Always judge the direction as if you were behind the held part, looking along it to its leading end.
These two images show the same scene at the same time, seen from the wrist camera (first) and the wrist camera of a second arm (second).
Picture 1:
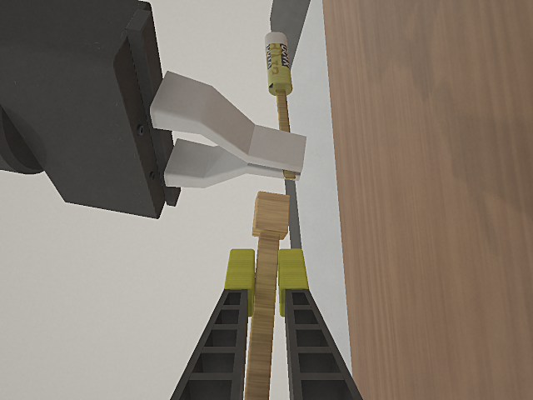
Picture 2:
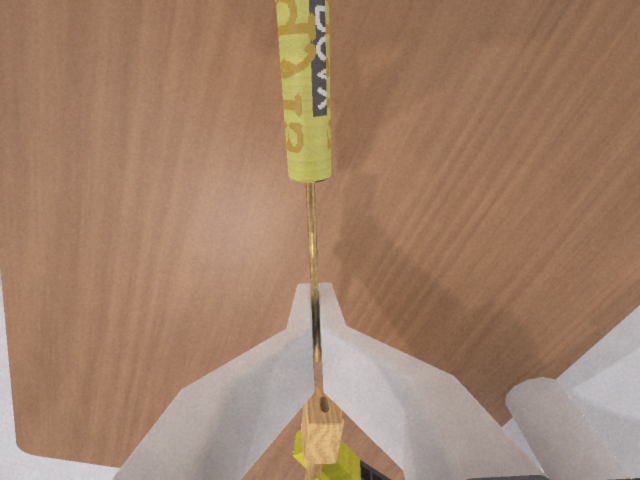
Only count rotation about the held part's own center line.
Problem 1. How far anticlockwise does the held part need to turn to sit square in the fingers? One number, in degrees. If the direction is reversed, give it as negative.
10
